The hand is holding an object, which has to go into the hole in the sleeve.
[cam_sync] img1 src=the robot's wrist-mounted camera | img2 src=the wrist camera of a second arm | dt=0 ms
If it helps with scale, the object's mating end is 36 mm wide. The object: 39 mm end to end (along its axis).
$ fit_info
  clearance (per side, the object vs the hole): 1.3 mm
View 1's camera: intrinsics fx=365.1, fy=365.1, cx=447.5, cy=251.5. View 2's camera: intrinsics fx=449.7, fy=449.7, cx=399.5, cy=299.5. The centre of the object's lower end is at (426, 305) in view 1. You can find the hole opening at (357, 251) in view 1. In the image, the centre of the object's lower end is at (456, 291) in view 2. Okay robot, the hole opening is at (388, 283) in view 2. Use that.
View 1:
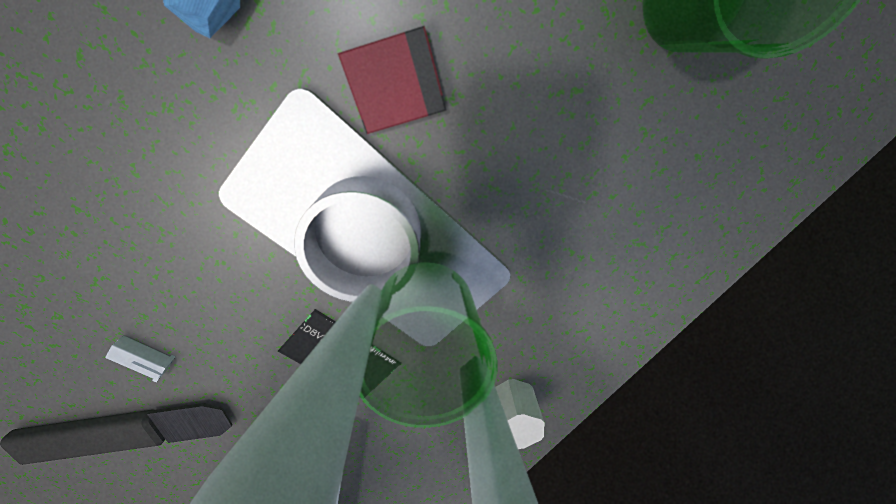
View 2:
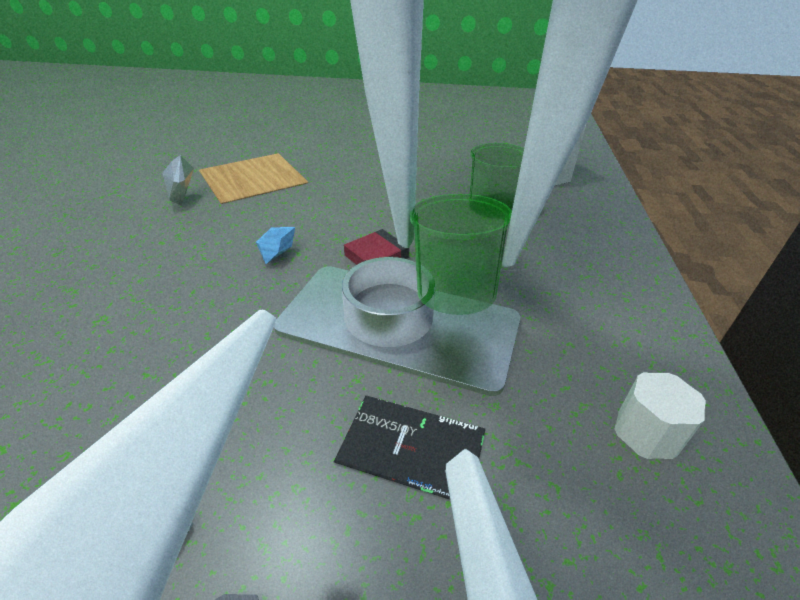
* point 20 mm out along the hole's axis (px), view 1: (346, 279)
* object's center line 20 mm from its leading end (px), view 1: (425, 334)
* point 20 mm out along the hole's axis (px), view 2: (388, 248)
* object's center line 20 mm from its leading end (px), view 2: (458, 253)
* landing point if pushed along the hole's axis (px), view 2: (456, 297)
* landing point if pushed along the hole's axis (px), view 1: (426, 300)
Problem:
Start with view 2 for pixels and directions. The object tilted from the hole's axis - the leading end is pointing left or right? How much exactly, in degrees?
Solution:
3° right
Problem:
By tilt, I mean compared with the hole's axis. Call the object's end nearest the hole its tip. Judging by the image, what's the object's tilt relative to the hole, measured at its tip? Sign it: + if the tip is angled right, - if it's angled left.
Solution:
3°
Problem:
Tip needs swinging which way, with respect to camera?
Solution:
Away from the camera.
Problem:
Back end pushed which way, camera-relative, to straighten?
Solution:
Toward the camera.
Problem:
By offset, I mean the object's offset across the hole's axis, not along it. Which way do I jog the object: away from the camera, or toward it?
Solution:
away
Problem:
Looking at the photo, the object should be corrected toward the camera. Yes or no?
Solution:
No
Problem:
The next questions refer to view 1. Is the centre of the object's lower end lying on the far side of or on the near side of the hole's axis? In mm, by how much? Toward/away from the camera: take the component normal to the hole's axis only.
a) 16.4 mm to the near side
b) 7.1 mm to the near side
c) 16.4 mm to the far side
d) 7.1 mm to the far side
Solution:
c
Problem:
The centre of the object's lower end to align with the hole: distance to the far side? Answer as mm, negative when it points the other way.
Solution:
-16.4
